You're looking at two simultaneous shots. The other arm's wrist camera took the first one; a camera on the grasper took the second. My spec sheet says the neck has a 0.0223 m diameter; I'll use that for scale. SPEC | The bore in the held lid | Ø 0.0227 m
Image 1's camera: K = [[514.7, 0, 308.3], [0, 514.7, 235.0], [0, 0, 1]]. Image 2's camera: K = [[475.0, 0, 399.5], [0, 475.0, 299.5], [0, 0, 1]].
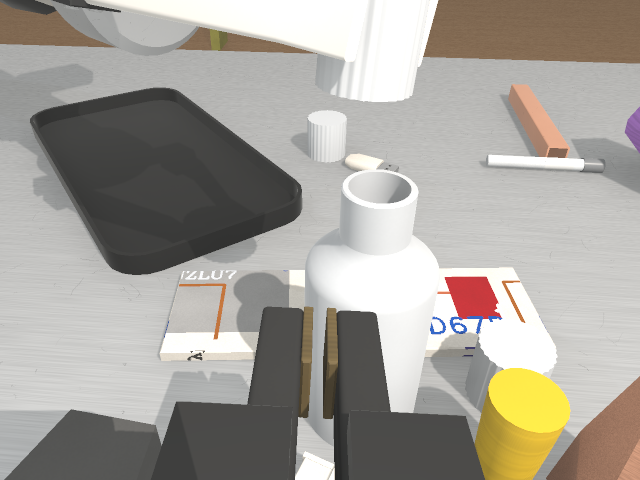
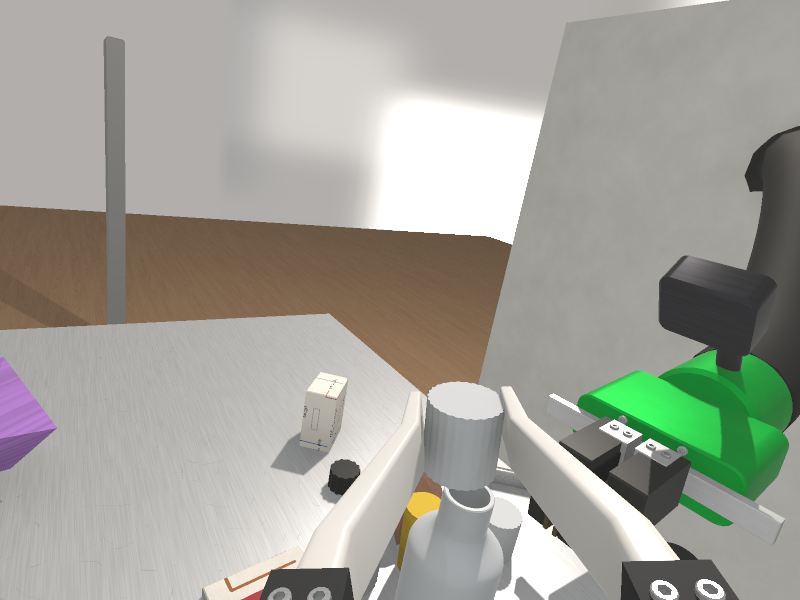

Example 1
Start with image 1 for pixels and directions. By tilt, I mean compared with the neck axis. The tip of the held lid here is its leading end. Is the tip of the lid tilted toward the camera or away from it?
toward

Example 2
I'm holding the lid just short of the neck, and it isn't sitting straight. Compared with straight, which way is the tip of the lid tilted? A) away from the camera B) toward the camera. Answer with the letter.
B

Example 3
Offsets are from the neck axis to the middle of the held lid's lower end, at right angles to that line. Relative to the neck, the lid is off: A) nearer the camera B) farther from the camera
B

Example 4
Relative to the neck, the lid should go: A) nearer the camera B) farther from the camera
A

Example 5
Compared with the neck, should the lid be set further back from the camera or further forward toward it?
Further forward

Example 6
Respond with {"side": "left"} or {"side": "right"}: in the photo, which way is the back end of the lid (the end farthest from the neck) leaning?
{"side": "right"}

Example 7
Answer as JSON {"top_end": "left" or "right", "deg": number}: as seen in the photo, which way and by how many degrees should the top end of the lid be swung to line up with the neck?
{"top_end": "left", "deg": 4}

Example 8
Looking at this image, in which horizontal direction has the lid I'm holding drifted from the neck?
To the left.
